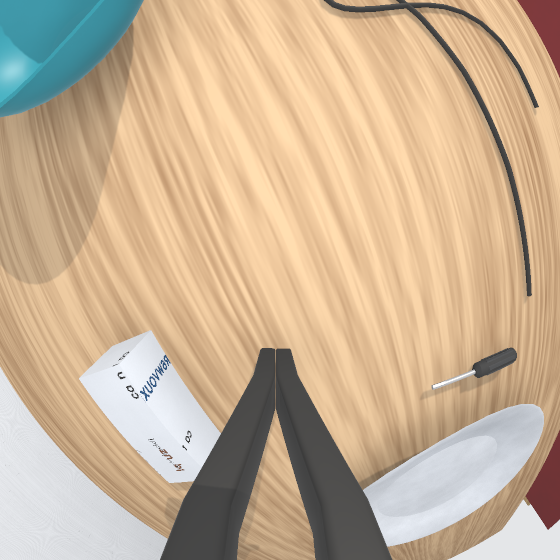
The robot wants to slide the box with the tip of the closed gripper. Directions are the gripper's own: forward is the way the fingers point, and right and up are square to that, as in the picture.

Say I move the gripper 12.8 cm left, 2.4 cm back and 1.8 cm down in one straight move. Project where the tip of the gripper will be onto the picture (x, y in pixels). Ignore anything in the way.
(65, 393)

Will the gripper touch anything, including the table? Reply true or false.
true
